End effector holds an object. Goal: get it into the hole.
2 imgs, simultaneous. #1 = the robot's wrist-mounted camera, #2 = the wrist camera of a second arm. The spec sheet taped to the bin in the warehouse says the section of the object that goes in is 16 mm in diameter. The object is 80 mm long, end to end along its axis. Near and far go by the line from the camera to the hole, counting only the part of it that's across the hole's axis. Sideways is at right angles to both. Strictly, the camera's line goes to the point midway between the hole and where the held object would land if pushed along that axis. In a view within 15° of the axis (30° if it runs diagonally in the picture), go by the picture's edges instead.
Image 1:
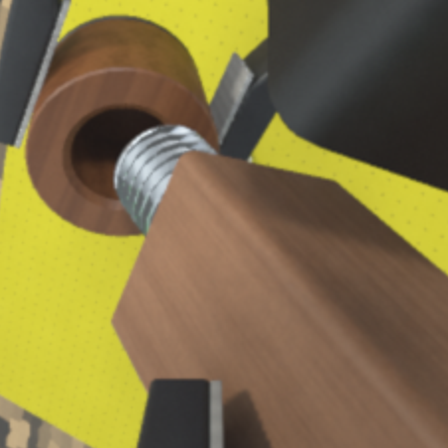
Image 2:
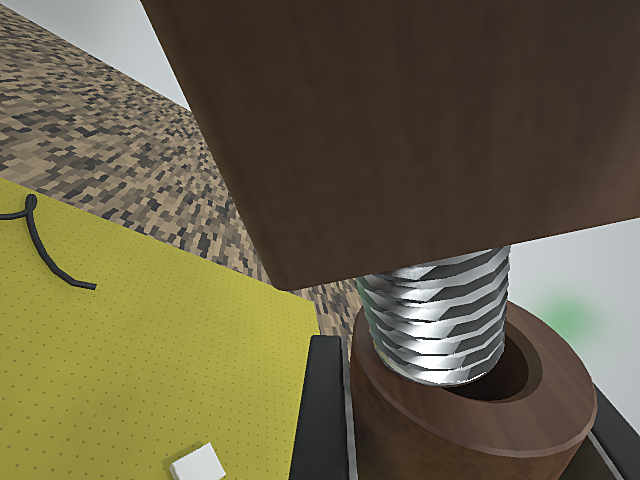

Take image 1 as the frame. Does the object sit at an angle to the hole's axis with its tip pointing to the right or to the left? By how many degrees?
left, 18°

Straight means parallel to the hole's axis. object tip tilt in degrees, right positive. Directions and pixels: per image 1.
-18
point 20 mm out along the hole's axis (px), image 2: [503, 205]
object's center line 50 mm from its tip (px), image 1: [364, 418]
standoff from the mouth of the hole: 3 mm
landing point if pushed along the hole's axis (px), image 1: [160, 158]
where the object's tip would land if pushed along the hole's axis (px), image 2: [429, 351]

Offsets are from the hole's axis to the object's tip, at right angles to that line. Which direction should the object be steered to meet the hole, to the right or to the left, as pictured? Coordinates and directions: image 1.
It should be steered to the left.

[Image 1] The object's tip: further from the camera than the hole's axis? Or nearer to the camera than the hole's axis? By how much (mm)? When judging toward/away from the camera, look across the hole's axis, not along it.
0 mm
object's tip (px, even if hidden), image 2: [434, 332]
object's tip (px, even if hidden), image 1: [161, 169]
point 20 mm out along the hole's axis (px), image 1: [127, 234]
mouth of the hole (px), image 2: [462, 341]
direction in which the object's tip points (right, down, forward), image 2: [0.27, 0.80, 0.54]
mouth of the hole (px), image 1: [124, 159]

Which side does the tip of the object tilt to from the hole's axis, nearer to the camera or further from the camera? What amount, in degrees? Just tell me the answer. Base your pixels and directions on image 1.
nearer, 1°

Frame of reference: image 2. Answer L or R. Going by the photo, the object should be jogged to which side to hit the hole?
R

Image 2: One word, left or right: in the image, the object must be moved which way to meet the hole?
right

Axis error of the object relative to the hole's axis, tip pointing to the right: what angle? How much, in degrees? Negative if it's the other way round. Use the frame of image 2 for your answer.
11

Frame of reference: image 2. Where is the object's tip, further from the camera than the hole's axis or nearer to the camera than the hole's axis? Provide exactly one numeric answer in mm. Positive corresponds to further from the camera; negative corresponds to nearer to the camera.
-4

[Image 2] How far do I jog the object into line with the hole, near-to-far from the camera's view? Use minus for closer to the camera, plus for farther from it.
+4 mm
